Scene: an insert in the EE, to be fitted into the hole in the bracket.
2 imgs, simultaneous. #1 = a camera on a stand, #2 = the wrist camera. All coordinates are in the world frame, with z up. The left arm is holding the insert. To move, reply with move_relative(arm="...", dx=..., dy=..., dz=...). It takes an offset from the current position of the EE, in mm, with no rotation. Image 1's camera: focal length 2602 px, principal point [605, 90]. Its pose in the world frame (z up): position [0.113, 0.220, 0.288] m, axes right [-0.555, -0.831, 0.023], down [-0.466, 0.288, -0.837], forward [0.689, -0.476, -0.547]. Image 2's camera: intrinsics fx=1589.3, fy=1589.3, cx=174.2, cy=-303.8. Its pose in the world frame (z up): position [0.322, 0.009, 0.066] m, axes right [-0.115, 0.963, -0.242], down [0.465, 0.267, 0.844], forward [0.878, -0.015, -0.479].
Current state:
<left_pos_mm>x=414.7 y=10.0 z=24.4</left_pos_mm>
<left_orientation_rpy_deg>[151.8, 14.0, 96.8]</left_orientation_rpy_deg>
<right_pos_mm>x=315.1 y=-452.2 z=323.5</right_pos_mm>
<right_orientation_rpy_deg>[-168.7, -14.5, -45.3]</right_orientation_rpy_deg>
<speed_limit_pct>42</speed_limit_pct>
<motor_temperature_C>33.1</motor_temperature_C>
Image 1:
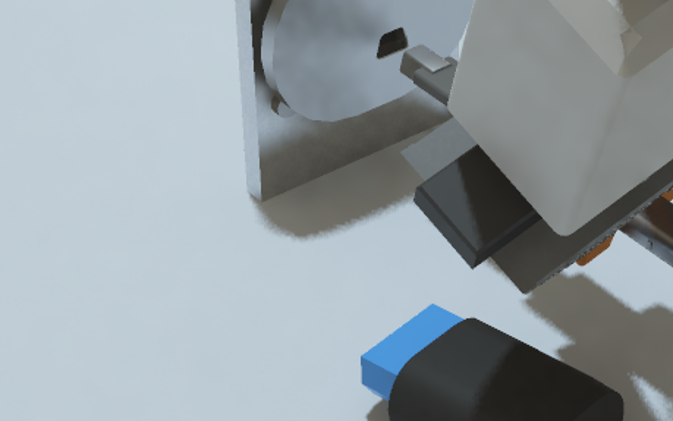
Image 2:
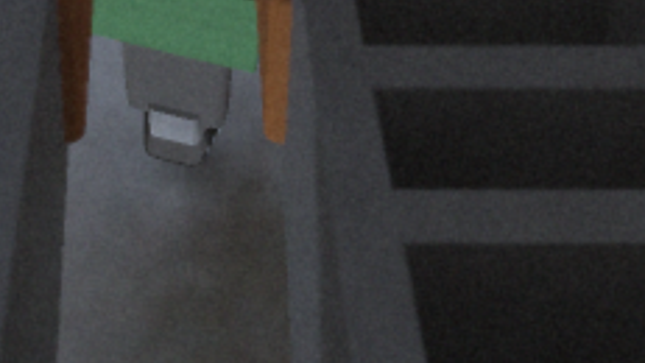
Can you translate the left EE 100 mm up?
move_relative(arm="left", dx=0.0, dy=0.0, dz=100.0)
